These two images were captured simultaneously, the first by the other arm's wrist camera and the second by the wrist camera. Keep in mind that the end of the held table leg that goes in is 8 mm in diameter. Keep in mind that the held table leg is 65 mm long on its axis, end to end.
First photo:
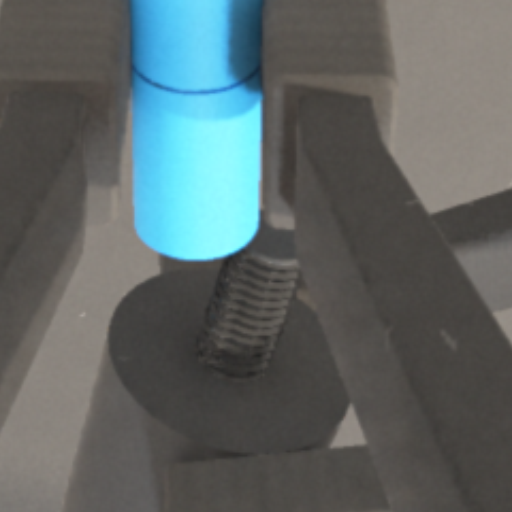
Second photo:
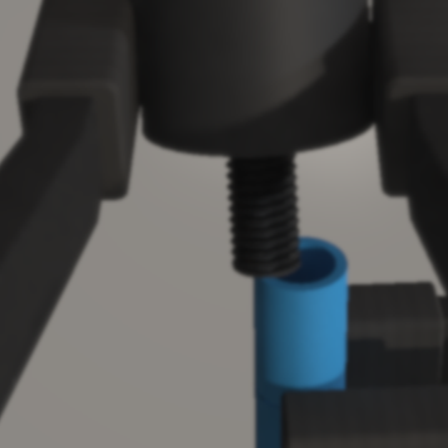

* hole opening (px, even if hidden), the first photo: [195, 219]
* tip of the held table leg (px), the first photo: [275, 234]
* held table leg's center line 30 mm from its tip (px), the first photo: [200, 443]
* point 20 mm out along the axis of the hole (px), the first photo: [195, 379]
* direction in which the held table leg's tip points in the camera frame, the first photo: [0.24, -0.79, -0.56]
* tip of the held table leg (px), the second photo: [266, 266]
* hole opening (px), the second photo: [300, 262]
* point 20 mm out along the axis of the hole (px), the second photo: [301, 116]
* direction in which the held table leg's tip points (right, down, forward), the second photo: [0.05, 0.97, 0.24]
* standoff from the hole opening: 5.0 mm
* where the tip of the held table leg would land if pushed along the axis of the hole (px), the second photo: [266, 302]
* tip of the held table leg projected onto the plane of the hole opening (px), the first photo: [277, 192]
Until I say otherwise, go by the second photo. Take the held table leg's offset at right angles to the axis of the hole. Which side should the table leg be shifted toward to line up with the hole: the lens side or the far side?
the far side
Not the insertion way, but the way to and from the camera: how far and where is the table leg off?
7.8 mm too close to the camera
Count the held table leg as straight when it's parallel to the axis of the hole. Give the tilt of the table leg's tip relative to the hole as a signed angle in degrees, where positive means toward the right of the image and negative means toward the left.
+3°
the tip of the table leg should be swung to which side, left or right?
left
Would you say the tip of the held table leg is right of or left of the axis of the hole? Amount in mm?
left, 3.9 mm
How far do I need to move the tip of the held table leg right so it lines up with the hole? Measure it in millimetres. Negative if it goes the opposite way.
3.9
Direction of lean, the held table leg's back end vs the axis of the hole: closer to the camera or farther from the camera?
farther
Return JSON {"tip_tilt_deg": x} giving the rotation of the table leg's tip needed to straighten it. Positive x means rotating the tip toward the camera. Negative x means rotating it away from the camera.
{"tip_tilt_deg": -14}
